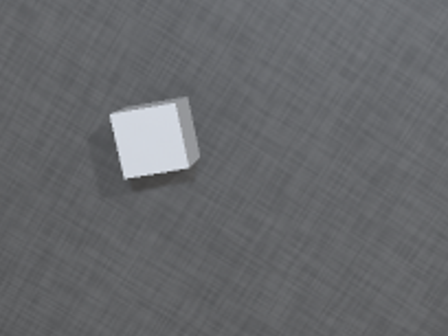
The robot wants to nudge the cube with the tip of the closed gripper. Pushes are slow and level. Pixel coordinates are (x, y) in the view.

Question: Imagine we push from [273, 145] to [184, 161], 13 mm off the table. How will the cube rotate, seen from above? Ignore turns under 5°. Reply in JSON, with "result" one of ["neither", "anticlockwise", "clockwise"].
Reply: {"result": "clockwise"}
